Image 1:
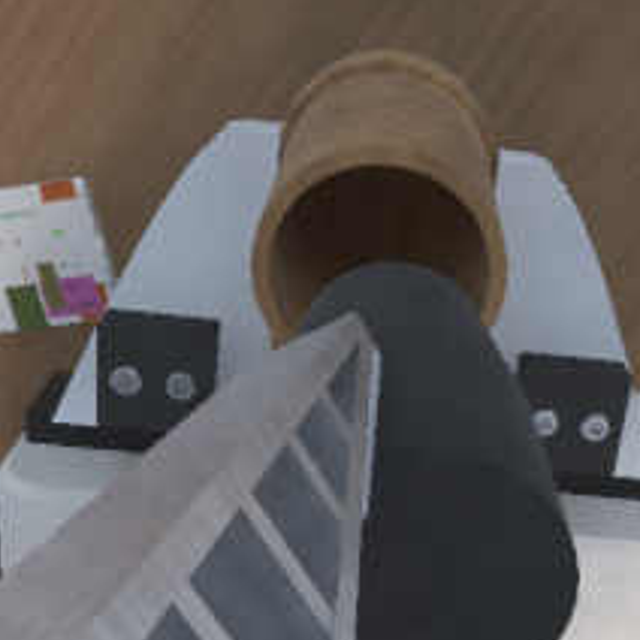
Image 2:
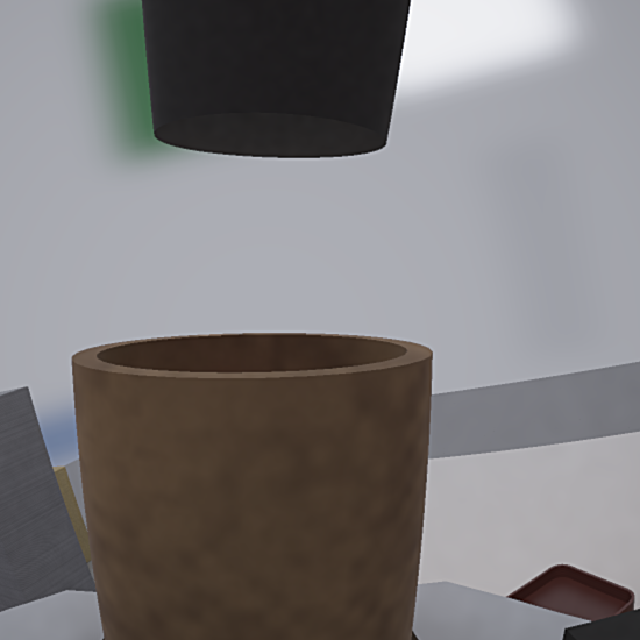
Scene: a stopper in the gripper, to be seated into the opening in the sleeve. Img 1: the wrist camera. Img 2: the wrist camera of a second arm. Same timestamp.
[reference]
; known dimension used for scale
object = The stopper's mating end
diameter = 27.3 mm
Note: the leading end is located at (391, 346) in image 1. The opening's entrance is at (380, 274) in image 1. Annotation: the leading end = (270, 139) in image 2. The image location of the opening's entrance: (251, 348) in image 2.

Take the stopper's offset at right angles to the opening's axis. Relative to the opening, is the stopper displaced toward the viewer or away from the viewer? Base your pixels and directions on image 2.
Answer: Toward the viewer
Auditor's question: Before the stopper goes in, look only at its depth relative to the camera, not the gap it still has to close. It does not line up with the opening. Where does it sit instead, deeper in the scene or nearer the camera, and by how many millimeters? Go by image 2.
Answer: Nearer the camera, 1.3 mm
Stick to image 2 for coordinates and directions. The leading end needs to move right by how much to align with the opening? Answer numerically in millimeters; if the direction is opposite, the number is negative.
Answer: -1.9
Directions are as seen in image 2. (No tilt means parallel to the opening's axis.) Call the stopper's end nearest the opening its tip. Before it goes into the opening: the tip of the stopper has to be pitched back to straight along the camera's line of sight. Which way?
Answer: Toward the lens
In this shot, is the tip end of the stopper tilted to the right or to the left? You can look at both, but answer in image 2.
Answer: It's tilted to the left.
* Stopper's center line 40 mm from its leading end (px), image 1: (404, 572)
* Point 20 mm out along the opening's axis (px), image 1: (376, 337)
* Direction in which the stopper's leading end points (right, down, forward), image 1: [-0.07, -0.55, 0.83]
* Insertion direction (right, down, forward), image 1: [-0.03, -0.48, 0.88]
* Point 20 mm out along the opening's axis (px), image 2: (249, 131)
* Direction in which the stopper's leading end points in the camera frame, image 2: [-0.04, 0.98, 0.19]
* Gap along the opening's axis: 18.9 mm
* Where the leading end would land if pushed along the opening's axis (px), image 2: (273, 349)
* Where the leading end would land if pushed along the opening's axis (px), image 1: (394, 285)
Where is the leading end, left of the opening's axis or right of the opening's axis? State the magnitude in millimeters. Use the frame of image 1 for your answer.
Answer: Right, 1.8 mm
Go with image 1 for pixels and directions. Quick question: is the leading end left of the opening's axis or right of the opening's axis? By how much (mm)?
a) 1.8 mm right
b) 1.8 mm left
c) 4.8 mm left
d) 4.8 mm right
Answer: a
